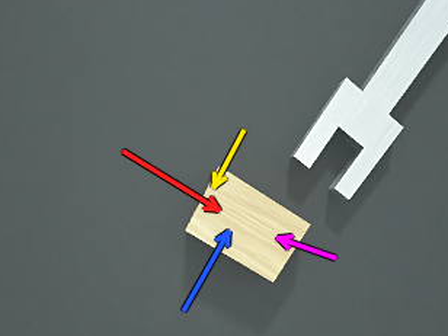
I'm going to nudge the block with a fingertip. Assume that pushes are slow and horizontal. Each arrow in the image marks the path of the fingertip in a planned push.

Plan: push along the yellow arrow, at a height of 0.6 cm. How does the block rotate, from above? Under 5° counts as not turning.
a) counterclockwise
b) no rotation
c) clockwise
a
